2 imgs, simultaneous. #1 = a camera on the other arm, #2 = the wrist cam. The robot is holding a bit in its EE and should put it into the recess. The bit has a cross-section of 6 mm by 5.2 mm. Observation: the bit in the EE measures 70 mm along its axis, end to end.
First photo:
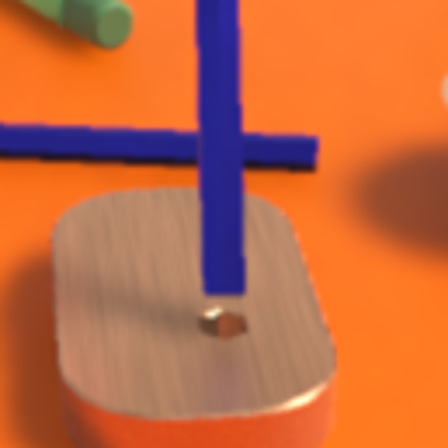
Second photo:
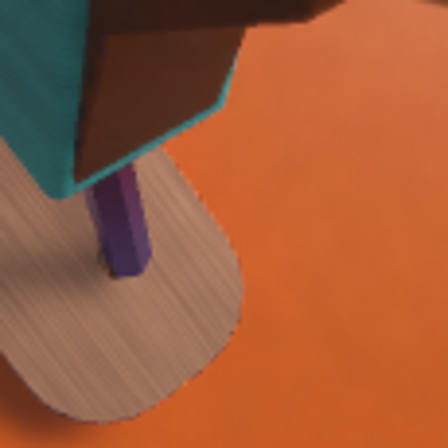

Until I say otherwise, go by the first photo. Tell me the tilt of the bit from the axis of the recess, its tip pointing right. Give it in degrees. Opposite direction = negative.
2

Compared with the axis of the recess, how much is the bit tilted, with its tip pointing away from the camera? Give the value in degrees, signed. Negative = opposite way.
-28
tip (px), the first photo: [223, 296]
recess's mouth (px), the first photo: [223, 324]
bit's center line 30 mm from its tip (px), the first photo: [217, 45]
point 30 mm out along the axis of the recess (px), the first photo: [227, 96]
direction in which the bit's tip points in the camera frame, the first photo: [0.02, 1.00, 0.00]
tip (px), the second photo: [128, 257]
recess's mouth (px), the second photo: [122, 255]
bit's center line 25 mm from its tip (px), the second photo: [109, 183]
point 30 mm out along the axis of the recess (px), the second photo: [176, 276]
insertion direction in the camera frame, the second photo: [-0.11, -0.09, 0.99]
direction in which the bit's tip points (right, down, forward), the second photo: [0.16, 0.30, 0.94]
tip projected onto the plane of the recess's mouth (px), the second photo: [122, 255]
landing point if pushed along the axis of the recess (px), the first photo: [223, 324]
